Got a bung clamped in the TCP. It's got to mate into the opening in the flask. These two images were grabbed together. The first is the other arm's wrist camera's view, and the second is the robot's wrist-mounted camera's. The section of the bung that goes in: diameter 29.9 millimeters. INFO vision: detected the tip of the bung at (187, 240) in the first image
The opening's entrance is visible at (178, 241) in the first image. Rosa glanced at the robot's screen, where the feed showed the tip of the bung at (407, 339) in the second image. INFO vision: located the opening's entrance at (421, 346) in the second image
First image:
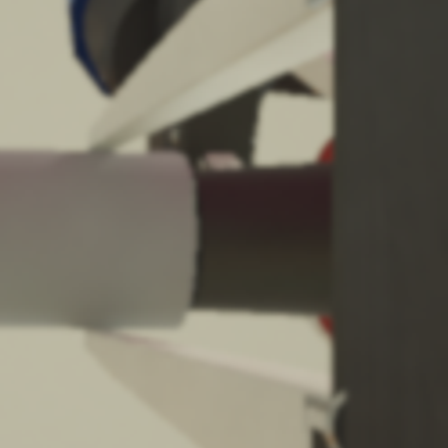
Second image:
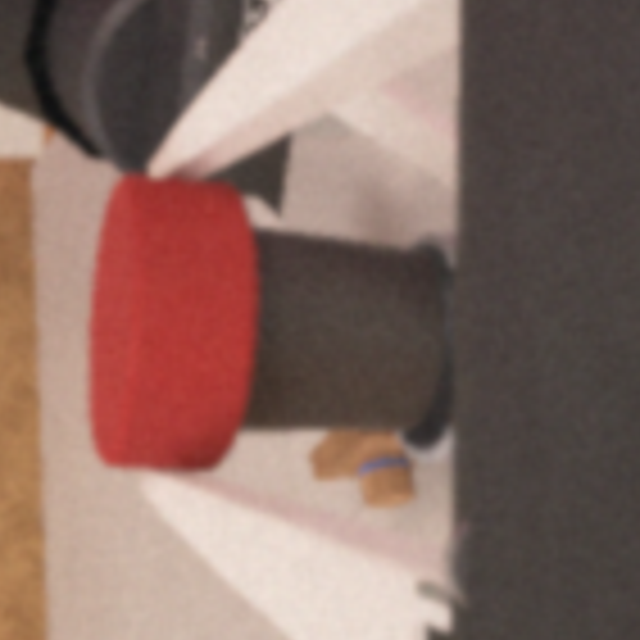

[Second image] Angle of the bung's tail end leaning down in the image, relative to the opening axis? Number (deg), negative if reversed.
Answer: -1.7
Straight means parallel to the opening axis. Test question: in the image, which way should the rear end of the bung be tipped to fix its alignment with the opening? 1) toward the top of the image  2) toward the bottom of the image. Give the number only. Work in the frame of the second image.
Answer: 2
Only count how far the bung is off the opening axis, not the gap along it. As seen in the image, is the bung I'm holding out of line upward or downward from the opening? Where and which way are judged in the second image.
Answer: upward
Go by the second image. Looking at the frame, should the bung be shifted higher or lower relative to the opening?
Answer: Lower
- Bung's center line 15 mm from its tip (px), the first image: (265, 239)
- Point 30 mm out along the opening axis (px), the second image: (223, 340)
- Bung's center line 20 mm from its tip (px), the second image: (278, 330)
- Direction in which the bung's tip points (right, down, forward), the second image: [0.98, 0.07, 0.18]
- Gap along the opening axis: 1 mm
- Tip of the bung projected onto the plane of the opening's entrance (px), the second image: (416, 339)
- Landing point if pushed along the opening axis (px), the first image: (180, 240)
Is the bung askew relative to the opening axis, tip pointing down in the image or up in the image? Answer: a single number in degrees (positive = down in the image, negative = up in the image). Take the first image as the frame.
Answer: +1.7
